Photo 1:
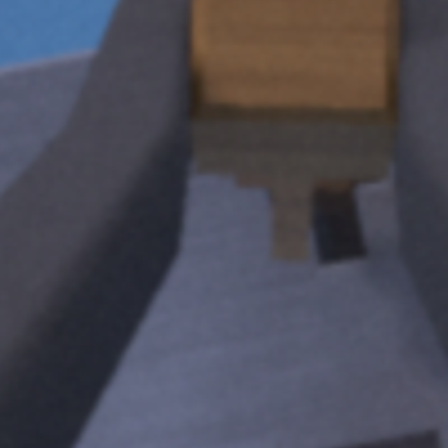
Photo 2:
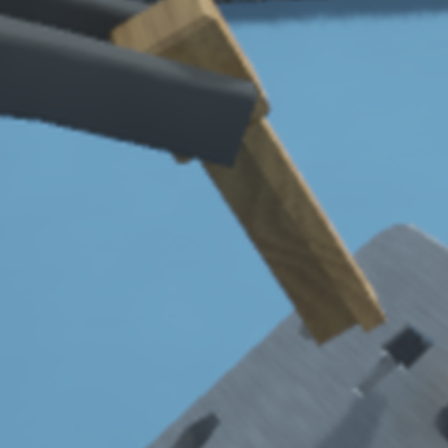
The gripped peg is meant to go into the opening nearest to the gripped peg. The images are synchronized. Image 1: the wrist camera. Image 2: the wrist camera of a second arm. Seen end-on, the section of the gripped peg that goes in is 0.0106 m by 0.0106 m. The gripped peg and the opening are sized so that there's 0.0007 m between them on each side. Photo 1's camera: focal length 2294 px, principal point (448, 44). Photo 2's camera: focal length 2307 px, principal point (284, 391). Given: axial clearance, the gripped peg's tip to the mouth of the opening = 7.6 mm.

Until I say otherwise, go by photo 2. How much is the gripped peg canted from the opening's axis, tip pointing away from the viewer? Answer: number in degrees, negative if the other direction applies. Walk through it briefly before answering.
If it were straight, the gripped peg would be seen about 69° from end-on
It's seen about 61° from end-on
Its tail end leans 69 - 61 = 8° toward the viewer, so its tip points away from the viewer
Answer: +8
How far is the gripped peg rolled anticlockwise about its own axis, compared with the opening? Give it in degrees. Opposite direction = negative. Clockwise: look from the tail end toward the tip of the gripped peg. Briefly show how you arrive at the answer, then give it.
Across its tip, its midline runs from (317, 341) to (379, 305)
Matched to the opening, that would run from (319, 344) to (377, 302)
So it's rolled about 12° clockwise
Answer: -12
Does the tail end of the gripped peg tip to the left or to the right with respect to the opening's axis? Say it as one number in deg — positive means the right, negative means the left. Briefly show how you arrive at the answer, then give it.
Tip at (348, 323)
50 mm back along its center line: (174, 50)
If it were straight, that would be at (123, 71)
The difference has a component of 52.2 px to the right
At about 7.33 px/mm, that's 52.2 / 7.33 = 7.1 mm
Its tail end leans asin(7.1 / 50) = 8° that way, so its tip points to the left
Answer: +8
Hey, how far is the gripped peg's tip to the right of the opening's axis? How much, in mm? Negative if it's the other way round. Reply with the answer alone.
-0.6
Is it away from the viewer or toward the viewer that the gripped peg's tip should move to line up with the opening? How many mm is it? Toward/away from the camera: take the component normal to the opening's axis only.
Toward, 3.2 mm
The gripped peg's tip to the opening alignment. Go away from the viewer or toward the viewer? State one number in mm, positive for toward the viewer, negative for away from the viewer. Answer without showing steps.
+3.2
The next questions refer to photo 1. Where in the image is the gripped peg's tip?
(291, 205)
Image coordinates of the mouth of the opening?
(331, 201)
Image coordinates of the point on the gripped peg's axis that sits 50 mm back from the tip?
(295, 40)
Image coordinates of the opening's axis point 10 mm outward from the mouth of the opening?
(321, 192)
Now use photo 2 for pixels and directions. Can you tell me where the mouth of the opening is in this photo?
(388, 362)
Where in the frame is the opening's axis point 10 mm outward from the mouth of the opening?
(346, 314)
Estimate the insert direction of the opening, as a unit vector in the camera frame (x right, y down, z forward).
[0.63, 0.68, 0.37]
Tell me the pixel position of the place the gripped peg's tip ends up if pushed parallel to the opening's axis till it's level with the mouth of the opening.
(380, 359)
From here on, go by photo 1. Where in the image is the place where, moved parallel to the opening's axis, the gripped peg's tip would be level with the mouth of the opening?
(300, 212)
